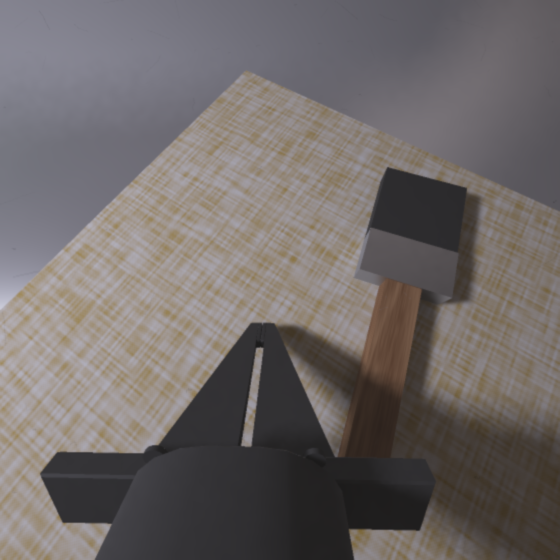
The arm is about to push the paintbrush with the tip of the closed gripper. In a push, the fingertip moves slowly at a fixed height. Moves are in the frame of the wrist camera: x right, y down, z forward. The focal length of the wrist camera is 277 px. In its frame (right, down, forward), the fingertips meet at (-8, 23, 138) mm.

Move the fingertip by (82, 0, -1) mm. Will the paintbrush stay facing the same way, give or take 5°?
No.
